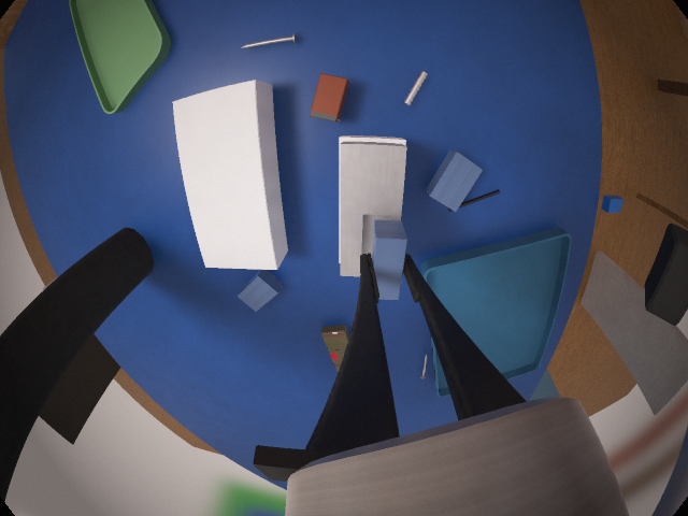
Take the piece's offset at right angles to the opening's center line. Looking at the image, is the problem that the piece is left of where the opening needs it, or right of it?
It's right of it.
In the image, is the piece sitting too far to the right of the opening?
Yes
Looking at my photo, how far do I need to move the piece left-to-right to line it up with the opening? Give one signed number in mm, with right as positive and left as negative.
-6 mm
